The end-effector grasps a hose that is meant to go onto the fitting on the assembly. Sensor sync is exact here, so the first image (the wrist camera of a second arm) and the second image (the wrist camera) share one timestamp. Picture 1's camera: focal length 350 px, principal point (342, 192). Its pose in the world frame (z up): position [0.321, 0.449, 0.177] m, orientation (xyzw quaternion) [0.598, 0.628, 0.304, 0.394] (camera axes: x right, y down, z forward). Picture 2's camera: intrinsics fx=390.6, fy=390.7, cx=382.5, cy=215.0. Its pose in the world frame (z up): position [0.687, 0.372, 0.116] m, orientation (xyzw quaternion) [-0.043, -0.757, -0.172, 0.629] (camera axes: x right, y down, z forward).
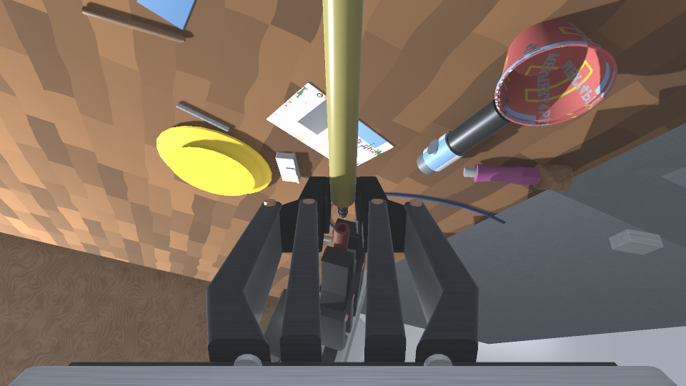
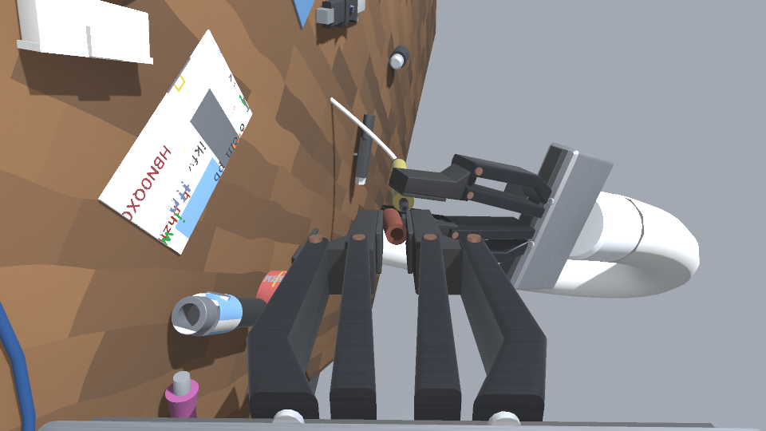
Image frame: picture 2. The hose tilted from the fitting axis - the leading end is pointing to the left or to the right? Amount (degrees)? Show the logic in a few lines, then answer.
Leading end at (389, 217)
20 mm back along its center line: (395, 229)
If it were straight, that would be at (390, 232)
The difference has a component of 5.3 px to the right
At about 2.28 px/mm, that's 5.3 / 2.28 = 2.3 mm
Its back end leans asin(2.3 / 20) = 7° that way, so its leading end points to the left
Answer: Left, 7°

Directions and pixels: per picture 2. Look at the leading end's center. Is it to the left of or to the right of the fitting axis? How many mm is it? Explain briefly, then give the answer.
Leading end at (389, 217), fitting at (404, 208)
Gap along the axis ≈ 23.1 mm
Pushed straight on, it lands at (389, 203)
Its miss has a component of 14.3 px to the left
Scale that way ≈ 1.84 px/mm
Offset = 14.3 / 1.84 = 7.8 mm
Answer: Left, 7.8 mm

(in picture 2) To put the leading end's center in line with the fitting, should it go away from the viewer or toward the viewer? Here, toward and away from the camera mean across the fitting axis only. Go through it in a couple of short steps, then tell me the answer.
Picture 2: leading end at (389, 217), fitting at (404, 208)
Picture 1: leading end at (342, 227), fitting at (343, 214)
Let g be the gap along the axis, d the offset away from picture 2's camera, and s the offset to the right in picture 2
s ≈ -7.8 mm
In picture 2 it looks 3.3 mm out along the axis: 0.3 g + 0.95 d + 0.06 s = 3.3
In picture 1 it looks 7.8 mm out along the axis: 0.62 g + 0.28 d + 0.73 s = 7.8
Solving: g = 23.3 mm, d = -3.4 mm
Answer: Away

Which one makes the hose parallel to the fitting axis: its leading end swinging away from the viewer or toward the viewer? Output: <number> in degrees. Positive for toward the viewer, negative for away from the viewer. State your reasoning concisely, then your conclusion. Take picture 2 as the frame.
Leading end at (389, 217)
20 mm back along its center line: (395, 229)
If it were straight, that would be at (390, 232)
The difference has a component of 1.7 px toward the viewer
At about 2.14 px/mm, that's 1.7 / 2.14 = 0.8 mm
Its back end leans asin(0.8 / 20) = 2° that way, so its leading end points away from the viewer
Answer: 2
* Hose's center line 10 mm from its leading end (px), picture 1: (340, 238)
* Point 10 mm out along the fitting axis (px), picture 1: (343, 226)
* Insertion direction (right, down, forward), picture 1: [0.00, -0.67, -0.74]
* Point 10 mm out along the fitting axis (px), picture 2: (405, 214)
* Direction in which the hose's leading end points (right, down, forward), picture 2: [-0.10, -0.27, 0.96]
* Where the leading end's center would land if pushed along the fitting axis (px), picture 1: (342, 202)

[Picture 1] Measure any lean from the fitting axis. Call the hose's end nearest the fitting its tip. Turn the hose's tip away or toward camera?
toward

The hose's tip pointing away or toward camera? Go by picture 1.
away
